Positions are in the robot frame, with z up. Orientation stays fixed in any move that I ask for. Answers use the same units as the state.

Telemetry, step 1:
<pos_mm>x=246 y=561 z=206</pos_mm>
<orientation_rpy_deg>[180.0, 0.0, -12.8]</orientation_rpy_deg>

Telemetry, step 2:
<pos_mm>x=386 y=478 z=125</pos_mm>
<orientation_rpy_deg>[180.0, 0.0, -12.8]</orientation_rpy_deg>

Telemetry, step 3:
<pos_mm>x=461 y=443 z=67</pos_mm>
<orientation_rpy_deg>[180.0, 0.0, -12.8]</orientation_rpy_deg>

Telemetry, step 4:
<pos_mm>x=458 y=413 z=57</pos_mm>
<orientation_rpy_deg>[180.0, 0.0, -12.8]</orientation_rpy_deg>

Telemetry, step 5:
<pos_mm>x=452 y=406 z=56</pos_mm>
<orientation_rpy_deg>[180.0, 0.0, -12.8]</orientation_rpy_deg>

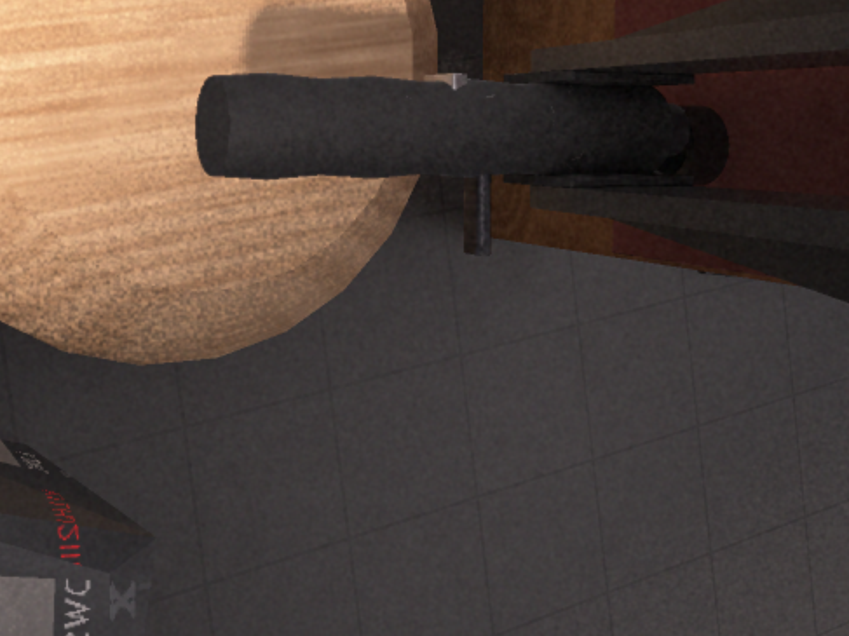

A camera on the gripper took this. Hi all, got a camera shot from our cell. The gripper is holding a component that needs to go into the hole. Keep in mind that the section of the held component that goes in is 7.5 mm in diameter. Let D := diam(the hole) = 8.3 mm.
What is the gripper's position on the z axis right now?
56 mm
